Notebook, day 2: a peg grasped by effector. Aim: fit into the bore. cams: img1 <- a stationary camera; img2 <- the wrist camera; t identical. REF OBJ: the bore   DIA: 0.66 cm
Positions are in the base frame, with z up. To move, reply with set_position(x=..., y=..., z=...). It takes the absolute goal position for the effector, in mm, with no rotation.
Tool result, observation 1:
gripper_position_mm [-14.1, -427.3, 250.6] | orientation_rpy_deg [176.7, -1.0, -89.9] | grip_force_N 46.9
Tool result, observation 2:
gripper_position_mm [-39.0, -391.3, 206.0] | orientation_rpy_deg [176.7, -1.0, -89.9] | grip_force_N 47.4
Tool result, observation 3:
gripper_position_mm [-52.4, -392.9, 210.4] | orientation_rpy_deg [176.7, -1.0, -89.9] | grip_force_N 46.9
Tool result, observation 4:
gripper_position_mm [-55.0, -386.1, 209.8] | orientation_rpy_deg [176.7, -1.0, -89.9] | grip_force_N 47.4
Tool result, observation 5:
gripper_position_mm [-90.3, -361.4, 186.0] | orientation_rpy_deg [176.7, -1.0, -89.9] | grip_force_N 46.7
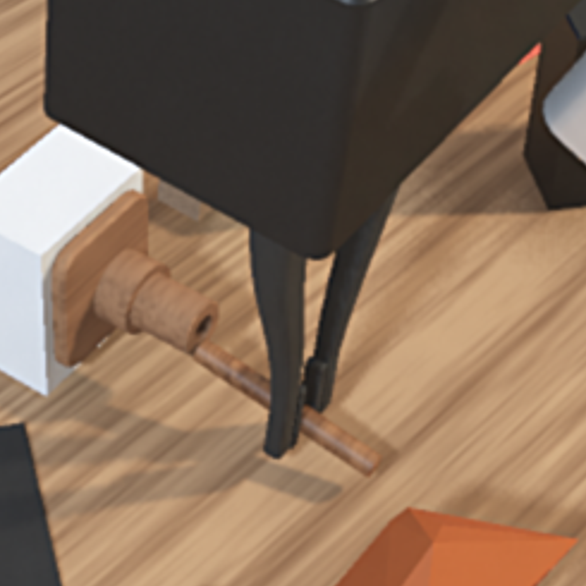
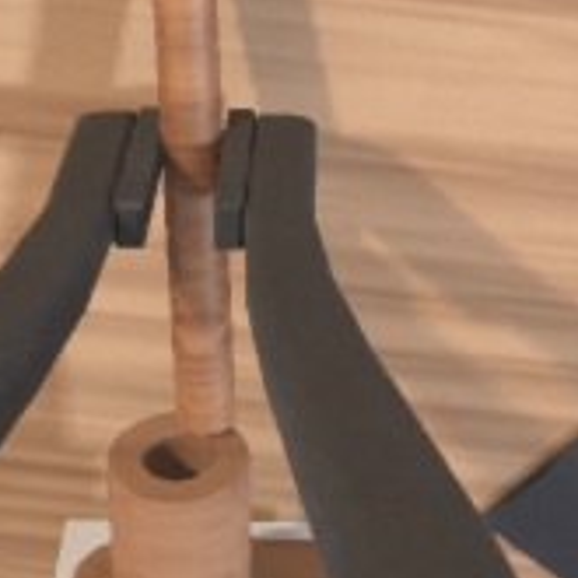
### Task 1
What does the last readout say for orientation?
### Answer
[176.7, -1.0, -89.9]

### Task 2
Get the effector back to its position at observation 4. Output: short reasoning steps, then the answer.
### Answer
Now at [-90.3, -361.4, 186.0]
Move by [35.3, -24.7, 23.8]
x: -90.3 + 35.3 = -55.0
y: -361.4 - 24.7 = -386.1
z: 186.0 + 23.8 = 209.8
Answer: set_position(x=-55.0, y=-386.1, z=209.8)
